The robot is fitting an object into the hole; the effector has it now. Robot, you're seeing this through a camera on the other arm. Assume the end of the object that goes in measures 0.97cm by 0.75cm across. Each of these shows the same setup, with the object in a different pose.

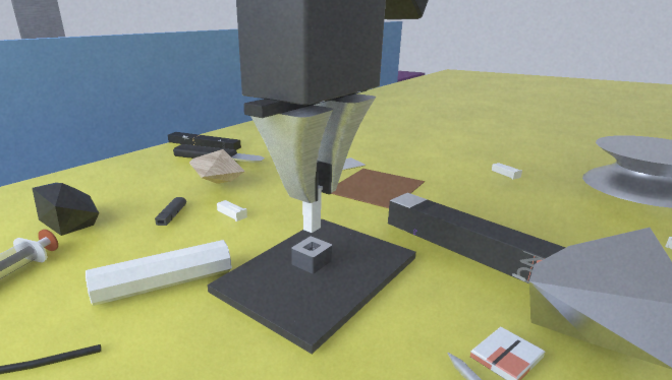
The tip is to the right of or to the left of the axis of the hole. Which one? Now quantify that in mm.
0 mm

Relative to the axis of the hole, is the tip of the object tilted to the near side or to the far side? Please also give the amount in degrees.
0°

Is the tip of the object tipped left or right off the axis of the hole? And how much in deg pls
0°

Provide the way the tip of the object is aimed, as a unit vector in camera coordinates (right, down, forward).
[0.01, 0.91, 0.42]

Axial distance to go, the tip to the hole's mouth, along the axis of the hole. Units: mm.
13 mm

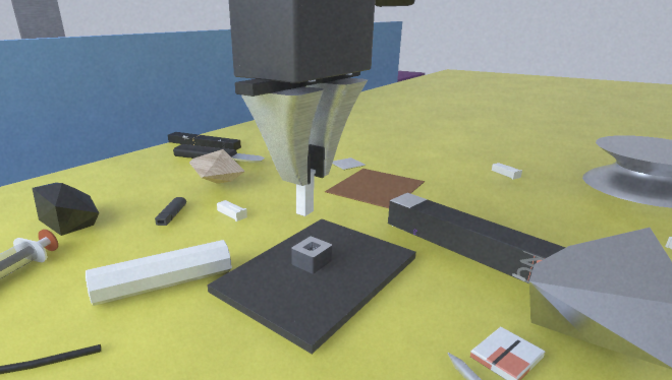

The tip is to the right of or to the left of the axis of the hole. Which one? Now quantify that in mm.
Left, 5 mm

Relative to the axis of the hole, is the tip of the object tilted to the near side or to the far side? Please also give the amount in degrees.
Far side, 1°

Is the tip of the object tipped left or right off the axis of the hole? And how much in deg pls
0°

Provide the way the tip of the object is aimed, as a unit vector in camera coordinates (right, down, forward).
[0.01, 0.90, 0.44]

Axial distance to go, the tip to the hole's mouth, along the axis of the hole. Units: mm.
22 mm

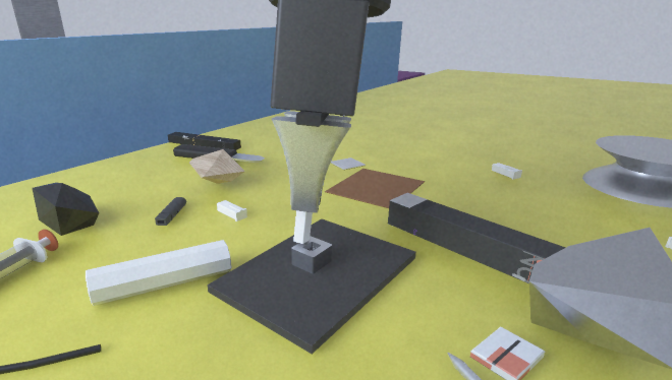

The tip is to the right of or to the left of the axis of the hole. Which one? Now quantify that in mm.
Left, 7 mm

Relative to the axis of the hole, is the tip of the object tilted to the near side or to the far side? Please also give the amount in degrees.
Near side, 8°

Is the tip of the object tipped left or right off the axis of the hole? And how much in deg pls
Left, 6°

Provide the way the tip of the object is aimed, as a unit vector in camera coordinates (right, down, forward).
[-0.09, 0.95, 0.29]

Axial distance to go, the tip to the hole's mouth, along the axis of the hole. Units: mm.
1 mm
